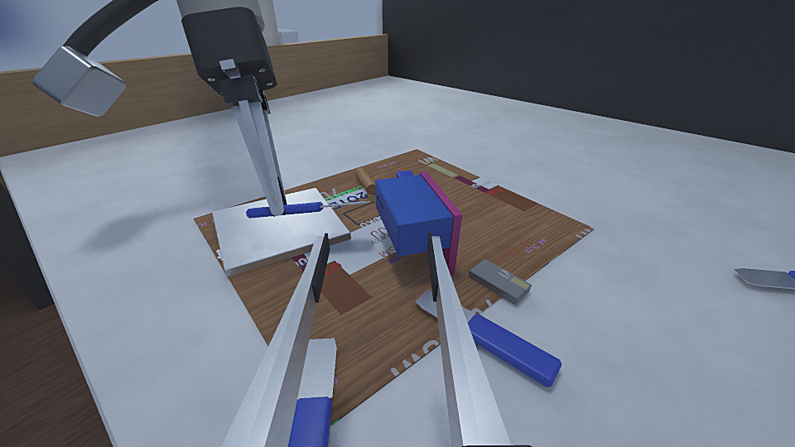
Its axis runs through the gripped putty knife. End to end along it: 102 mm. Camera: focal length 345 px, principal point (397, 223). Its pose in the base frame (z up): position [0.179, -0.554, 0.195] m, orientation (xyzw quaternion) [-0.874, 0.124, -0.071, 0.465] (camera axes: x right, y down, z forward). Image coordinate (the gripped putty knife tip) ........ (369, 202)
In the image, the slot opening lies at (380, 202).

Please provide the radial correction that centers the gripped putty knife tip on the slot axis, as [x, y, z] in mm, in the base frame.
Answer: [0.0, -3.0, 0.2]
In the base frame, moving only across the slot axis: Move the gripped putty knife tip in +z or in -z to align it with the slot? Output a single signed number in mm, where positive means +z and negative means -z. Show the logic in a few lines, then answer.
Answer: Move down in the image ≈ 1.3 mm, along [0.00, -0.51, -0.86]
Move away from the camera ≈ -2.7 mm, along [0.00, 0.86, -0.51]
z: 1.3 × -0.86 + -2.7 × -0.51 = 0.3 mm
Answer: 0.3
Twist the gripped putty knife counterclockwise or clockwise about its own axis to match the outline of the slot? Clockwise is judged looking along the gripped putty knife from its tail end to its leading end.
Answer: clockwise
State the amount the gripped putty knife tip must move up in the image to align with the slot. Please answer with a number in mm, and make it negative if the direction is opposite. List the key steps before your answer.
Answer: Leading end at (369, 202), slot at (380, 202)
Gap along the axis ≈ 8.7 mm
Pushed straight in, it lands at (379, 200)
Its miss has a component of 1.5 px up in the image
Scale that way ≈ 1.16 px/mm
Offset = 1.5 / 1.16 = 1.3 mm
Answer: -1.3
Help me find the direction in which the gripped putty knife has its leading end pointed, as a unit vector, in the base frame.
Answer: [0.98, -0.19, 0.06]
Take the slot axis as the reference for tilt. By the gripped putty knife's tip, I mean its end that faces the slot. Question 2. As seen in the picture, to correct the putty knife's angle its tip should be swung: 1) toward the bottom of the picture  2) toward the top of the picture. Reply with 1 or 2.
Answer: 2
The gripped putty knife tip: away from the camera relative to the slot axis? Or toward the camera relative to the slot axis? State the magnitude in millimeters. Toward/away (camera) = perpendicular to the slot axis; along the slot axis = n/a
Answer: Hard to tell from this view: somewhere between 3.0 mm toward and 16.0 mm away. A closer look or another angle would help.
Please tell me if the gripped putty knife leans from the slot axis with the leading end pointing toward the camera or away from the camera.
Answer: toward
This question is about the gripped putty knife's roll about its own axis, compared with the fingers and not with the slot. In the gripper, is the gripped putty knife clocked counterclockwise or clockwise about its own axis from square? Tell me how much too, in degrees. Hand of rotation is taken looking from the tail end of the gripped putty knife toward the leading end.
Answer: 0 degrees
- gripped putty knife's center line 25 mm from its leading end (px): (340, 204)
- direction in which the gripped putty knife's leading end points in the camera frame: [0.99, -0.10, 0.05]
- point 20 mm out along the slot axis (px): (357, 205)
